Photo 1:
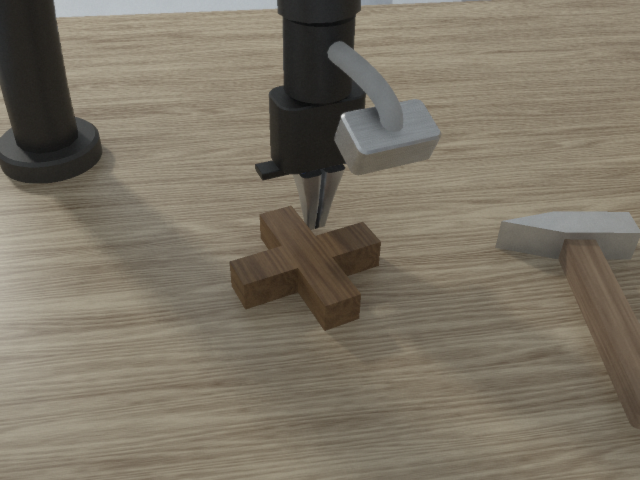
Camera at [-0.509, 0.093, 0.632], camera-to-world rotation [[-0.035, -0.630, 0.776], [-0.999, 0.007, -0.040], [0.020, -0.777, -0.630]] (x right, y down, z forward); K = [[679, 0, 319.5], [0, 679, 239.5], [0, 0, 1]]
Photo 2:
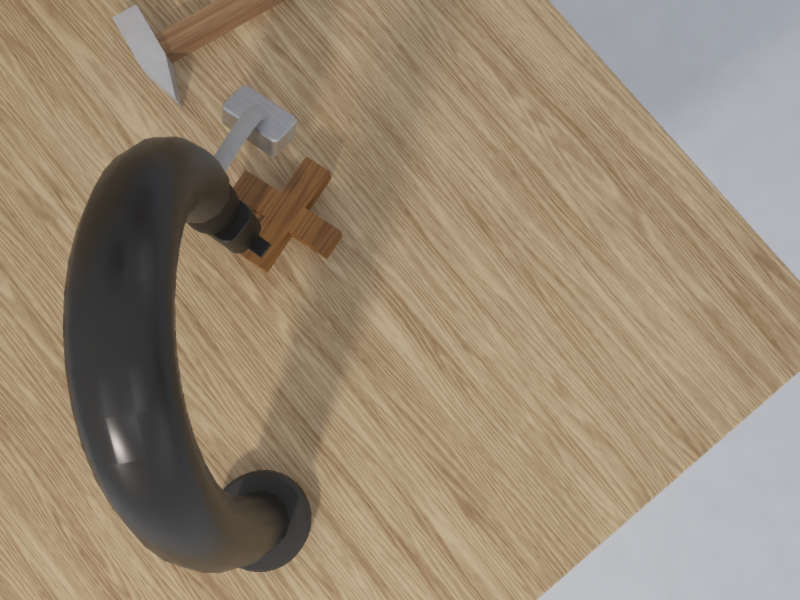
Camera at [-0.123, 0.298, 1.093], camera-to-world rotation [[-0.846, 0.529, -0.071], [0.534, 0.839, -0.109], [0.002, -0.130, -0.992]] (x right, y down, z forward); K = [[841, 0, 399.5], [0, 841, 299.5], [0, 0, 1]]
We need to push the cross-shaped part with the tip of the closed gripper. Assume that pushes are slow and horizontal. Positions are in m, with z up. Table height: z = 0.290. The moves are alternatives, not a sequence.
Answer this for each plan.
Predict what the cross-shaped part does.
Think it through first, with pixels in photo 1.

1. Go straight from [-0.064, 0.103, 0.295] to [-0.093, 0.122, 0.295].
Center of mass: [306, 263]
Path: [281, 216] to [256, 239]
Looking along the push, its line passes 0.053 m right of the center of mass.
Pushing on the right turns it counterclockwise.
Answer: It slides, and turns counterclockwise by about 20° (seen from above).

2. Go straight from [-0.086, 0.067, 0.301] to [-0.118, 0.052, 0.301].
Center of mass: [306, 263]
Path: [326, 227] to [347, 254]
Looking along the push, its line passes 0.034 m left of the center of mass.
Pushing on the left turns it clockwise.
Answer: It slides, and turns clockwise by about 20° (seen from above).

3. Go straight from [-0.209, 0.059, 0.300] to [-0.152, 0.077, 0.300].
Center of mass: [306, 263]
Path: [345, 343] to [316, 284]
The line of the push goes through the center of mass.
That leaves almost no lever to turn it.
Answer: It slides along with almost no turn.

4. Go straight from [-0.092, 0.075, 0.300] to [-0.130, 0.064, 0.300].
Center of mass: [306, 263]
Path: [315, 232] to [333, 264]
Looking along the push, its line passes 0.019 m left of the center of mass.
Pushing on the left turns it clockwise.
Answer: It slides, and turns clockwise by about 20° (seen from above).

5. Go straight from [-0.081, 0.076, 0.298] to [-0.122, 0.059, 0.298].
Center of mass: [306, 263]
Path: [315, 226] to [338, 259]
Looking along the push, its line passes 0.026 m left of the center of mass.
Pushing on the left turns it clockwise.
Answer: It slides, and turns clockwise by about 20° (seen from above).

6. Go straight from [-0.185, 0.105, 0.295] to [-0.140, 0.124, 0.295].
Center of mass: [306, 263]
Path: [276, 323] to [251, 279]
Looking along the push, its line passes 0.041 m left of the center of mass.
Pushing on the left turns it clockwise.
Answer: It slides, and turns clockwise by about 25° (seen from above).
